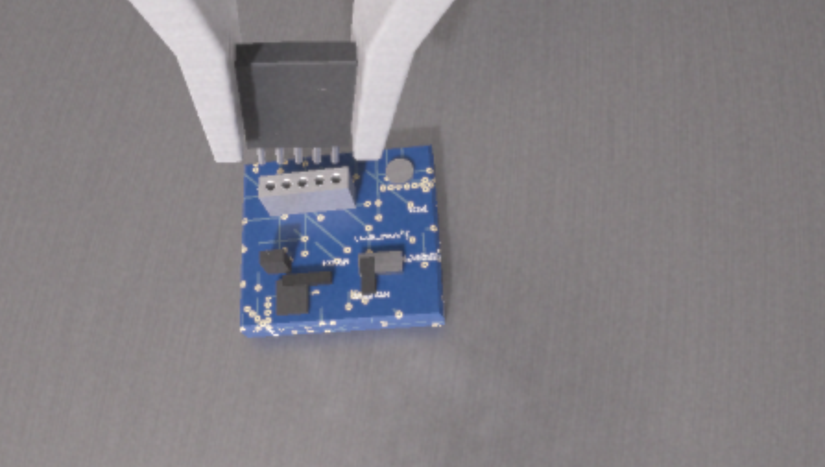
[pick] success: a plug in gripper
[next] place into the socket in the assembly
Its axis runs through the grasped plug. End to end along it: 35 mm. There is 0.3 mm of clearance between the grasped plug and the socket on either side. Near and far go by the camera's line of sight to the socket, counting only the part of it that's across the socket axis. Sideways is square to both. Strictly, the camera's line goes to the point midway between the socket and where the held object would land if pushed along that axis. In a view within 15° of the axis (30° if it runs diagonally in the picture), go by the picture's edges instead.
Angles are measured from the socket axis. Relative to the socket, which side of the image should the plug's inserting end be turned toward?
Right
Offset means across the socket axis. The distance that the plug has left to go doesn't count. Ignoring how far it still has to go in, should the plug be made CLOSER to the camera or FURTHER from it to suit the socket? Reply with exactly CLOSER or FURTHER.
FURTHER
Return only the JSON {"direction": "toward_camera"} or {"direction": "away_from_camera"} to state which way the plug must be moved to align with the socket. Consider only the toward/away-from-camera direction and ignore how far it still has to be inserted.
{"direction": "away_from_camera"}
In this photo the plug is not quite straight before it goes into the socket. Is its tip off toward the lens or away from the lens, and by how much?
Away from the lens, 5°
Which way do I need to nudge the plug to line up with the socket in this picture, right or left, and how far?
Left, 1.2 mm
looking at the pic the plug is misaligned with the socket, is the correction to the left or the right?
to the left
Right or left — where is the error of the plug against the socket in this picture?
Right
